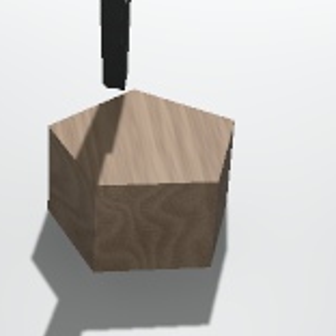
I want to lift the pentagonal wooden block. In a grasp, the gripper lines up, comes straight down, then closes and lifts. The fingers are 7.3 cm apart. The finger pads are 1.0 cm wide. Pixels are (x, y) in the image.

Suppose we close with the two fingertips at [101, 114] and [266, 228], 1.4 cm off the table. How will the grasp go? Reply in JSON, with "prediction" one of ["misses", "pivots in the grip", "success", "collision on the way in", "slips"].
{"prediction": "success"}
